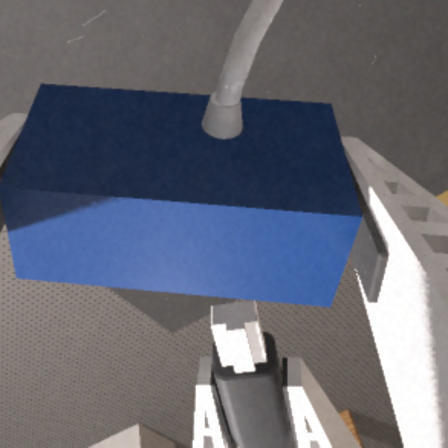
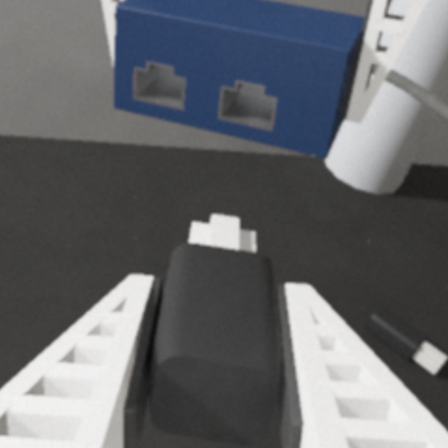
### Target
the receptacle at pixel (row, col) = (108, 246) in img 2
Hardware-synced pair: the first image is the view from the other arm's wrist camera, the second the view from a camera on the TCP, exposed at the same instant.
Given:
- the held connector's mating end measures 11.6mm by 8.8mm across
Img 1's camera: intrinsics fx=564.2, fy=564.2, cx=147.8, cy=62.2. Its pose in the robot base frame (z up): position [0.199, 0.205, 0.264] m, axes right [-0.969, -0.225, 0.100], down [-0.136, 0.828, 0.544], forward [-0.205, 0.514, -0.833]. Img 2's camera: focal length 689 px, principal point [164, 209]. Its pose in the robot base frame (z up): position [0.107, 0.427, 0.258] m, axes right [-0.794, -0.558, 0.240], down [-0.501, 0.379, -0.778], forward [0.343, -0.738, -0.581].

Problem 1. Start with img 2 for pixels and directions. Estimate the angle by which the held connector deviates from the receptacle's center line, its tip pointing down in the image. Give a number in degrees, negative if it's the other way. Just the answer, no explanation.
9.6
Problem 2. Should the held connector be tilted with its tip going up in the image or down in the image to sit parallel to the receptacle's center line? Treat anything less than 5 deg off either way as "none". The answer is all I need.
up
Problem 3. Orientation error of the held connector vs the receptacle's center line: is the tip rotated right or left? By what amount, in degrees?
left, 16.7 deg
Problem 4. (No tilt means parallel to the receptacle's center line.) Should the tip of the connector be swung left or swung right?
It should be swung right.
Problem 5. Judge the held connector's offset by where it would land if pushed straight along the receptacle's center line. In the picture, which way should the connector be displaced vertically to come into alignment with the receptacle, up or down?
Up
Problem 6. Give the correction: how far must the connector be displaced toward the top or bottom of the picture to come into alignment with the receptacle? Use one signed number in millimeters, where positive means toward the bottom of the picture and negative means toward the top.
-6.7 mm
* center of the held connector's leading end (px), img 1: [233, 312]
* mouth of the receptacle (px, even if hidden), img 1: [211, 214]
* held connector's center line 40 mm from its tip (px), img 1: [259, 415]
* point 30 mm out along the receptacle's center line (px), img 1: [201, 299]
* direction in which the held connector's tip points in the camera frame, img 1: [-0.24, -0.89, -0.38]
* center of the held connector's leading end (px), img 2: [220, 242]
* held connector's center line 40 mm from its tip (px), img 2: [214, 373]
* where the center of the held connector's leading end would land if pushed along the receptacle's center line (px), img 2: [280, 140]
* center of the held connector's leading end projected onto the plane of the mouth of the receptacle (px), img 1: [254, 194]
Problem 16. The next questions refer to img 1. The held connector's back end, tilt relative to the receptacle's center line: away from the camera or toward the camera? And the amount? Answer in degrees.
toward, 8.5 deg
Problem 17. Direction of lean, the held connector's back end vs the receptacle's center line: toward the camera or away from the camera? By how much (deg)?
toward, 8.5 deg
